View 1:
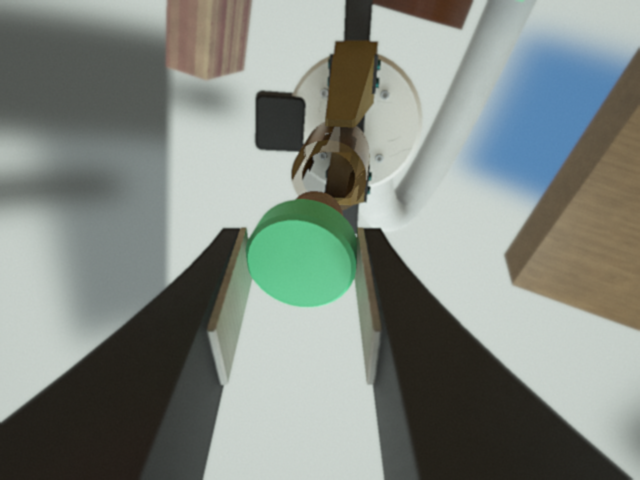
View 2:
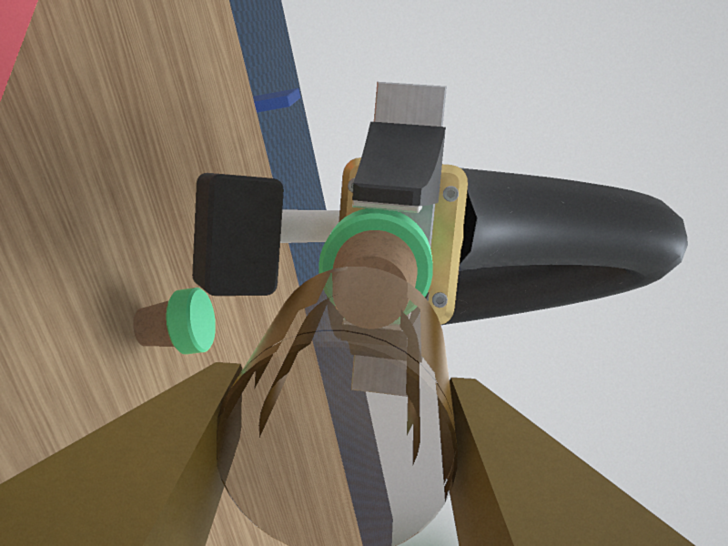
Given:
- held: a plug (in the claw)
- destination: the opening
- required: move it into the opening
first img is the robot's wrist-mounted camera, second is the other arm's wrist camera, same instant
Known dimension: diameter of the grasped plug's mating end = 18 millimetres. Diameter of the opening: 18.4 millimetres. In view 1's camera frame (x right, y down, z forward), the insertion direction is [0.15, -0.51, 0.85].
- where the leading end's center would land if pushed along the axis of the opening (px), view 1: (328, 178)
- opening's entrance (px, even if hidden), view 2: (357, 349)
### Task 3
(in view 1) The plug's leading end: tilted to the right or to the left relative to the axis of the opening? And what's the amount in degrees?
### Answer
0°
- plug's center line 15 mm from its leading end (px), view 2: (375, 271)
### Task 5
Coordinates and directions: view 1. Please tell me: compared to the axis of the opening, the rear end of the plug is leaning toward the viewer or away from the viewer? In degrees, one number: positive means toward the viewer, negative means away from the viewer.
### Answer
0
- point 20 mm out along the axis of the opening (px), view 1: (319, 203)
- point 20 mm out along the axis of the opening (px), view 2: (367, 305)
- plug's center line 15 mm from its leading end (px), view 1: (306, 243)
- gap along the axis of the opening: 28.0 mm
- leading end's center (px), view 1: (316, 215)
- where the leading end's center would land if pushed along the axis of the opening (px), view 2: (357, 350)
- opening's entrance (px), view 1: (328, 178)
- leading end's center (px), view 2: (370, 293)
